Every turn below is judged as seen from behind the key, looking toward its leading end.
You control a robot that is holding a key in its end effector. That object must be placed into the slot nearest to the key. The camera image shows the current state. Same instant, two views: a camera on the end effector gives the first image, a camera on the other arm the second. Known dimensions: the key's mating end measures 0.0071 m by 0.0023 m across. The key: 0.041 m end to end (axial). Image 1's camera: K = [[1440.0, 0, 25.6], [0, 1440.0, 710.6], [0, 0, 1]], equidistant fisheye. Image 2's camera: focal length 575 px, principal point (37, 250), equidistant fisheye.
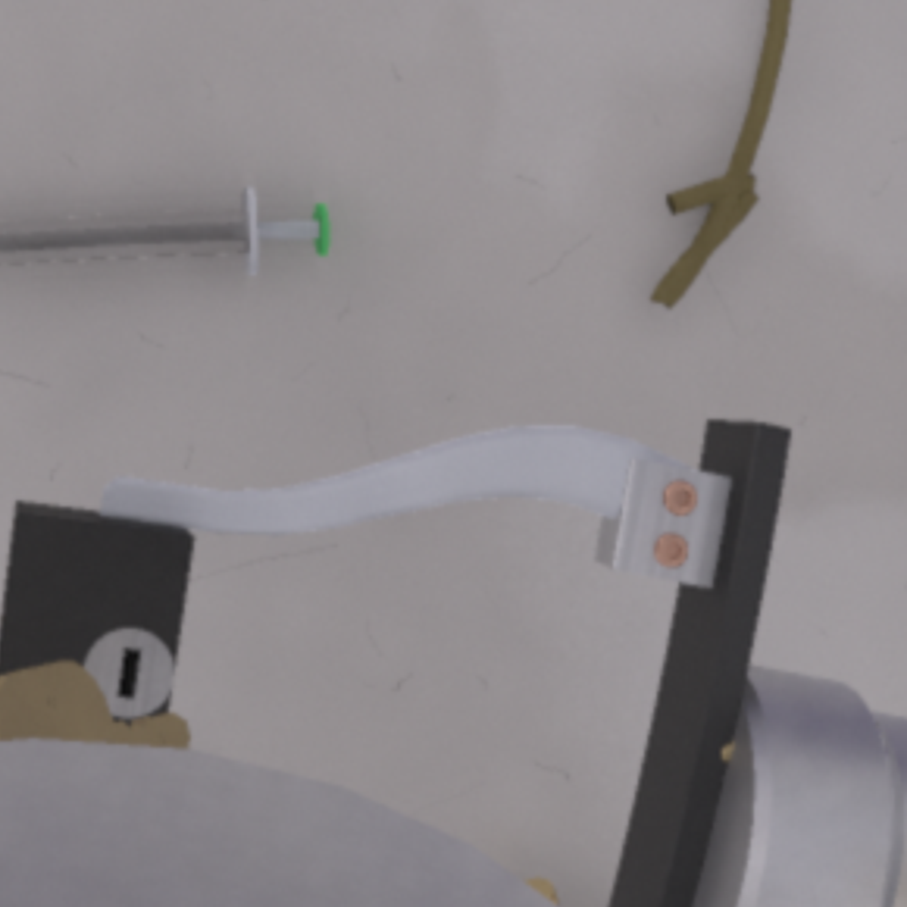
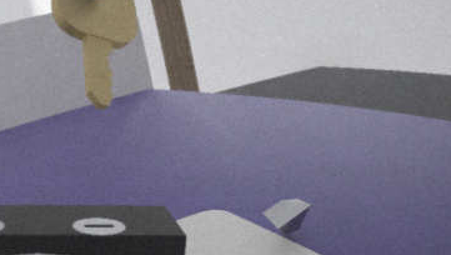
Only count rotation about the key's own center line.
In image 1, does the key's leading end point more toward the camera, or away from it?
away
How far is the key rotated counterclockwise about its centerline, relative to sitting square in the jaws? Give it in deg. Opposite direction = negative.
17
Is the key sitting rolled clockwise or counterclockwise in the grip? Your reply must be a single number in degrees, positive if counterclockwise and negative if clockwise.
17
